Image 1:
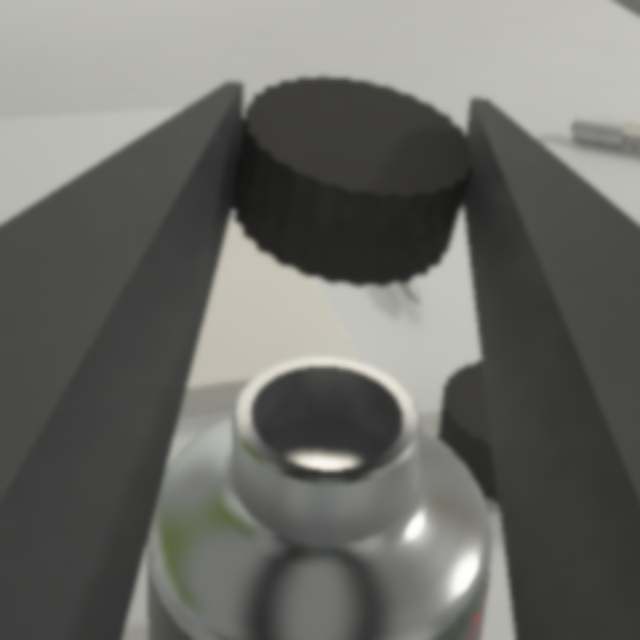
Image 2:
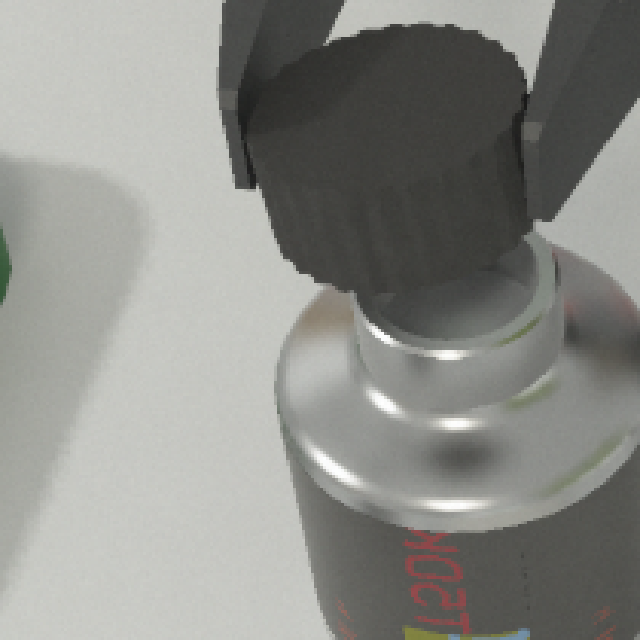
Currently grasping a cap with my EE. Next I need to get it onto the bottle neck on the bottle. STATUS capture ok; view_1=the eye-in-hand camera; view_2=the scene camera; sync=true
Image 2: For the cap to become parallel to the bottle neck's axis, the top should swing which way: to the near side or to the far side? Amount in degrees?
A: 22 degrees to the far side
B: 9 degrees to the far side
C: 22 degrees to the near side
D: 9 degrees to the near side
D
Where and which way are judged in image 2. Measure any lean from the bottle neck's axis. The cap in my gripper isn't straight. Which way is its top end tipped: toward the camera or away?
Away from the camera.
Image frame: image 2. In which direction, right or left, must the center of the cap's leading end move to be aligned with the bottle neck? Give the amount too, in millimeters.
5 mm right
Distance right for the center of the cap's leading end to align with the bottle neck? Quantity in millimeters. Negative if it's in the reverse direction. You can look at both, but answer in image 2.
5
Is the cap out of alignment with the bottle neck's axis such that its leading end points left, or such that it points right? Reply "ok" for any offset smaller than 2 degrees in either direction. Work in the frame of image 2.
right
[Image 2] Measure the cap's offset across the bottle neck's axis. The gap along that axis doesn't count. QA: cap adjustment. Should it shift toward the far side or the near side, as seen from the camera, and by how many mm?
Far side, 14 mm
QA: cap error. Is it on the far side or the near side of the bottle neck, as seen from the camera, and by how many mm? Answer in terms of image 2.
Near side, 14 mm
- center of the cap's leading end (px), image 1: [341, 214]
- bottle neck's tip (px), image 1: [327, 412]
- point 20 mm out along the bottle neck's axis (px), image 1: [333, 306]
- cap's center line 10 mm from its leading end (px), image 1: [352, 164]
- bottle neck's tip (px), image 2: [454, 276]
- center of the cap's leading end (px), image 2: [411, 206]
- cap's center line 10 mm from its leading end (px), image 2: [396, 146]
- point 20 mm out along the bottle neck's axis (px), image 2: [441, 178]
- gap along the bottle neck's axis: 29 mm
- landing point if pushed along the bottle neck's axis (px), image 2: [431, 349]
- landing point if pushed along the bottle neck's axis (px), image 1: [332, 358]
